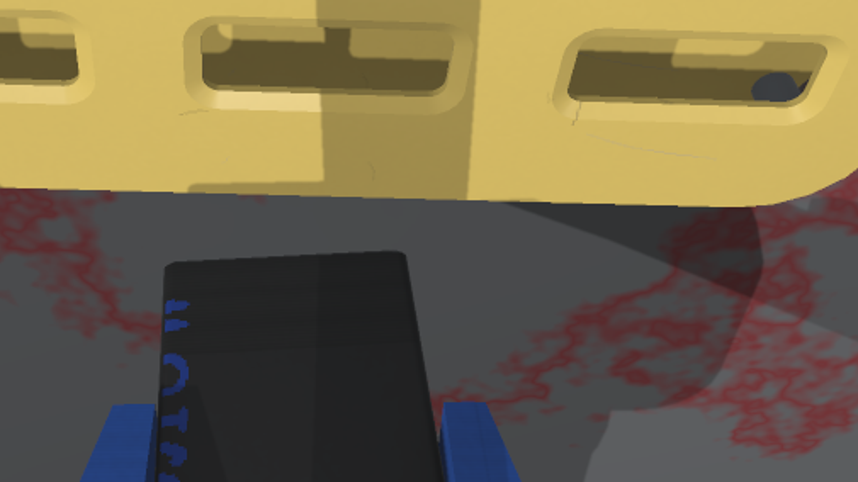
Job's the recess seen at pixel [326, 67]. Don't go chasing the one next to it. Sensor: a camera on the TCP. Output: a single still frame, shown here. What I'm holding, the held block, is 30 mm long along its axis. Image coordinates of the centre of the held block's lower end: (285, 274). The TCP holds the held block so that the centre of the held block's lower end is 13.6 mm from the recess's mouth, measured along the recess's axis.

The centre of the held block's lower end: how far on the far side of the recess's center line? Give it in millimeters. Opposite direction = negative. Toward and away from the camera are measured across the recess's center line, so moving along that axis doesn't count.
15
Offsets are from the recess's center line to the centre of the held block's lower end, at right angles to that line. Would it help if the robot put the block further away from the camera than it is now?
No
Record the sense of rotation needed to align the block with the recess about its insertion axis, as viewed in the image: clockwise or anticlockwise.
clockwise
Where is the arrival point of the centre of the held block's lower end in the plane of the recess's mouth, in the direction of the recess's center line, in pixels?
(286, 172)
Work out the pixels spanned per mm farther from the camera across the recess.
7.5
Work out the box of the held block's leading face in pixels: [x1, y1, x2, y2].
[171, 249, 398, 297]
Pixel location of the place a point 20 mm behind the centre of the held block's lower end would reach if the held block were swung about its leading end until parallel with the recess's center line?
(283, 468)
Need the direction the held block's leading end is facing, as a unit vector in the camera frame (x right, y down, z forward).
[-0.06, -0.65, 0.75]
